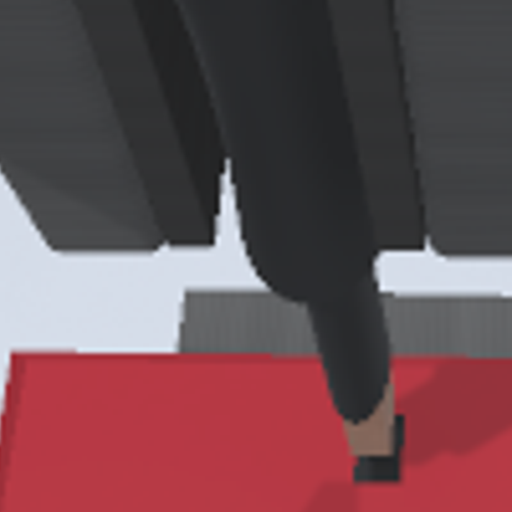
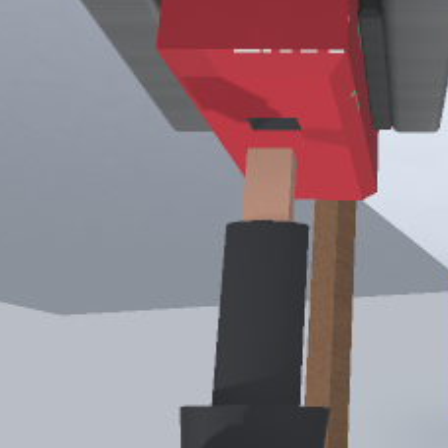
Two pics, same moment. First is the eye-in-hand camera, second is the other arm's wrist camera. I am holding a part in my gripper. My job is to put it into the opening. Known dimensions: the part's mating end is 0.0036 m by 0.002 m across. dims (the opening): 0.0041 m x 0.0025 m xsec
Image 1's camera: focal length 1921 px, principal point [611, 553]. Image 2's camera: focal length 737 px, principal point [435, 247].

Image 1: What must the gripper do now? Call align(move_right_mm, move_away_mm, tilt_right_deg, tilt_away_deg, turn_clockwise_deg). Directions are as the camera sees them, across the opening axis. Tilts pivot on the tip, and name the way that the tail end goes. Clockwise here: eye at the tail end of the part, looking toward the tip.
align(0.0, 0.0, 0, 0, 0)
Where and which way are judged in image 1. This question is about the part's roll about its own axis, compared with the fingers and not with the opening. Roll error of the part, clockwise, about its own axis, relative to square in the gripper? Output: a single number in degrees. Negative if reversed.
0
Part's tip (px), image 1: [374, 426]
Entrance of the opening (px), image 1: [379, 449]
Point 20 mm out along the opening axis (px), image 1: [327, 228]
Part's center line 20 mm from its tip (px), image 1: [319, 193]
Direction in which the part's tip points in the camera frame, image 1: [0.00, 0.42, 0.91]
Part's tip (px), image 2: [272, 153]
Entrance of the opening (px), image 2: [274, 124]
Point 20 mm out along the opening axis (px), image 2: [258, 371]
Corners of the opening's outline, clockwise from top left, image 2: [245, 117], [296, 118], [302, 130], [252, 130]
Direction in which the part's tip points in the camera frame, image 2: [0.00, -0.97, 0.26]
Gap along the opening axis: 2.5 mm
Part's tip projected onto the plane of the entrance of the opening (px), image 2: [274, 124]
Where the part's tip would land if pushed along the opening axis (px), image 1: [379, 449]
